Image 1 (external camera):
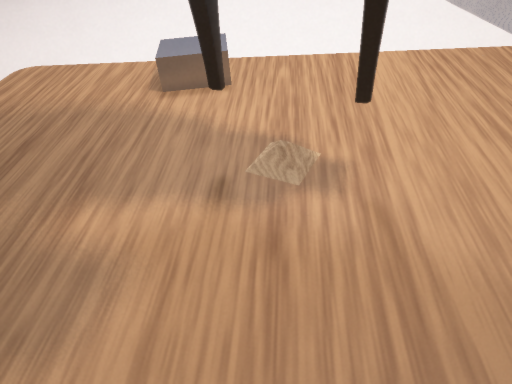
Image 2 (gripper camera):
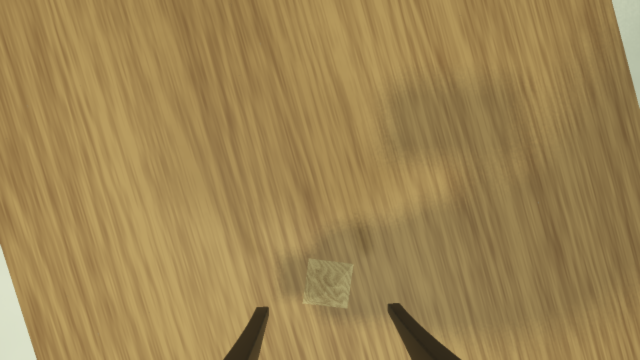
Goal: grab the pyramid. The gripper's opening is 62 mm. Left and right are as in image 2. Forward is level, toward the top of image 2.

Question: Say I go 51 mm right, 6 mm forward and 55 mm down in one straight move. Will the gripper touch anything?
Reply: Yes
